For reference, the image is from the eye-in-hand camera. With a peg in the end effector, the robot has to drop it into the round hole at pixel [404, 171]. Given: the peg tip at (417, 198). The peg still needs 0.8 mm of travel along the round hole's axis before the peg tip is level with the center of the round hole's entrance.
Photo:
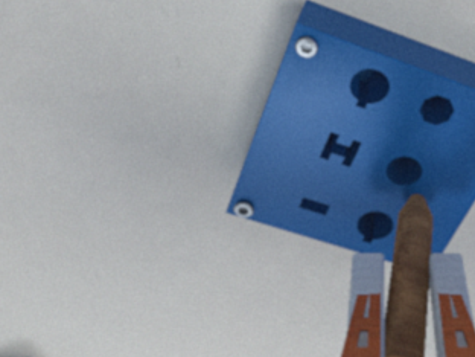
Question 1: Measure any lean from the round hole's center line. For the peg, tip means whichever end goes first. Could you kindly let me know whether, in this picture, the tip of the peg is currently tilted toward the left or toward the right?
The tip is tilted toward the right.

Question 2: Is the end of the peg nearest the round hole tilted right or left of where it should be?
right

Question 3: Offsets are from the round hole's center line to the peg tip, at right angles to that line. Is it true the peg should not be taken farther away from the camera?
Yes

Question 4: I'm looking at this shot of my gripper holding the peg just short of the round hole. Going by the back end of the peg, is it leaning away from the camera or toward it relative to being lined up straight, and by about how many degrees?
Away from the camera, 13°

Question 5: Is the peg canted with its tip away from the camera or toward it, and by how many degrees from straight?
Tip toward the camera, 13°

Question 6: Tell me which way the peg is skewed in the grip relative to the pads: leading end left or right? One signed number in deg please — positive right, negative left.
8

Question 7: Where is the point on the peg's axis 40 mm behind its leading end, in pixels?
(404, 329)

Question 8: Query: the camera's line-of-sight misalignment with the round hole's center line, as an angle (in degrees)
41°

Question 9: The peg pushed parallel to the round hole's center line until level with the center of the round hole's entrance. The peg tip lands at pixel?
(417, 196)
